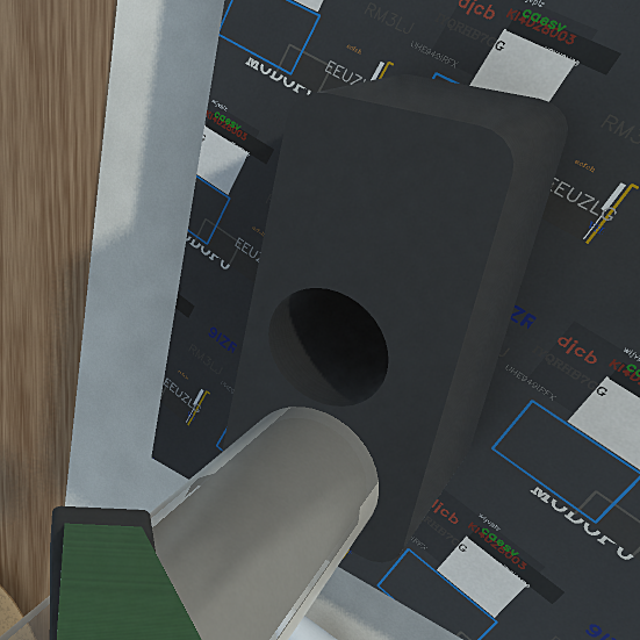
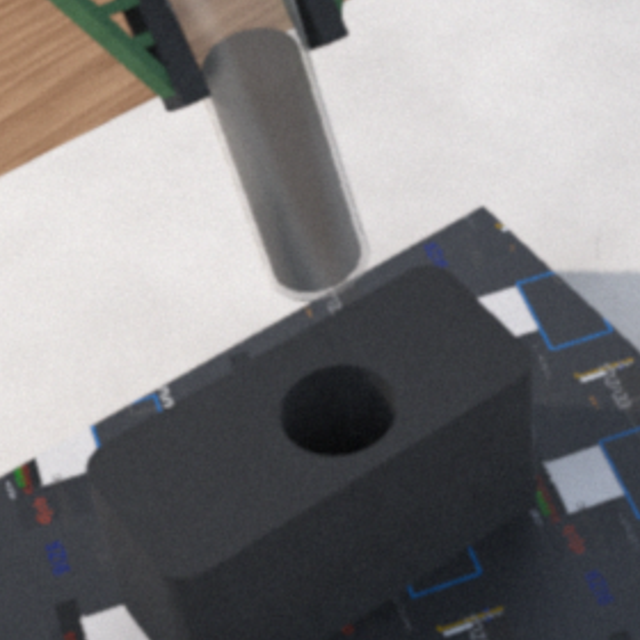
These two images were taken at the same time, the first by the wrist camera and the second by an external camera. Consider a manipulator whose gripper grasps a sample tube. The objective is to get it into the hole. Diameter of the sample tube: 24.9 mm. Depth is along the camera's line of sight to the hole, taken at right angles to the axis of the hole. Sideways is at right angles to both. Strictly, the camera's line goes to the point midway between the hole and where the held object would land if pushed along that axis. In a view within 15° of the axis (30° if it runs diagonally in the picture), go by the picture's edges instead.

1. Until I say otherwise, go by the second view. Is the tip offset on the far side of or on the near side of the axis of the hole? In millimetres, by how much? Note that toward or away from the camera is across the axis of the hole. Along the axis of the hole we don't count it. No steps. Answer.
far side, 15.7 mm
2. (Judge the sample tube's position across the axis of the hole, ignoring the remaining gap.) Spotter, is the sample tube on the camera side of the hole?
No
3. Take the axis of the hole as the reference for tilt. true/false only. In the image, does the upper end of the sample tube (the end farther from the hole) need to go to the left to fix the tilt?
false
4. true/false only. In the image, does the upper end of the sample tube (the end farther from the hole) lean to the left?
true
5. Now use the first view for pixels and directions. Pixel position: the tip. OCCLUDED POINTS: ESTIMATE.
(311, 469)
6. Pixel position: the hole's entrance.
(325, 347)
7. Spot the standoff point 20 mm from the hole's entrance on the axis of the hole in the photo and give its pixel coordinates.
(286, 377)
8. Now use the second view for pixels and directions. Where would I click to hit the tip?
(318, 263)
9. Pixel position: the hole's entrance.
(338, 409)
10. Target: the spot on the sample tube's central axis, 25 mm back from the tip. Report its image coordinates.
(293, 189)
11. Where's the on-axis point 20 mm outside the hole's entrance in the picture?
(330, 355)
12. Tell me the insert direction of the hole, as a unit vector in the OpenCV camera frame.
[0.00, 0.71, 0.70]
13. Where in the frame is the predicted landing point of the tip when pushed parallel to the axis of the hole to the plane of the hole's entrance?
(332, 360)
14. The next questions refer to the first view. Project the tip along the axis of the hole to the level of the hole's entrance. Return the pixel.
(378, 401)
